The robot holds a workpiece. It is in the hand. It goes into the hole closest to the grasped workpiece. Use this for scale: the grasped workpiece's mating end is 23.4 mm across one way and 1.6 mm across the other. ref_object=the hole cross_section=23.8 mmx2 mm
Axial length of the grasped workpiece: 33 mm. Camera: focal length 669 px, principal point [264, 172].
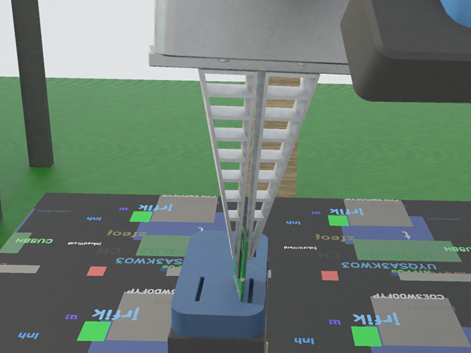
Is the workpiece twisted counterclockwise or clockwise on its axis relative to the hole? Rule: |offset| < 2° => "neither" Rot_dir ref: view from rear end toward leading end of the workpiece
Counterclockwise
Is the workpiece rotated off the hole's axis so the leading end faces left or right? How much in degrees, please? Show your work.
Leading end at [238, 289]
30 mm back along its center line: [242, 236]
If it were straight, that would be at [238, 236]
The difference has a component of 3.9 px right
At about 2.03 px/mm, that's 3.9 / 2.03 = 1.9 mm
Its rear end leans asin(1.9 / 30) = 4° that way, so its leading end points left
=> Left, 4°
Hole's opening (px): [250, 290]
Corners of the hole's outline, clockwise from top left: [249, 278], [253, 278], [251, 302], [247, 302]
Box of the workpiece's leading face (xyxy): [233, 277, 243, 301]
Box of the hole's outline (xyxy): [247, 278, 253, 302]
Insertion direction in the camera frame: [-0.02, 0.93, 0.36]
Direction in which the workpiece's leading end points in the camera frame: [-0.09, 0.93, 0.36]
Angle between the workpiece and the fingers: 0°
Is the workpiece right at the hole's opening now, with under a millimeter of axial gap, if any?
Yes
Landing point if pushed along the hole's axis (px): [238, 289]
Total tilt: 4°
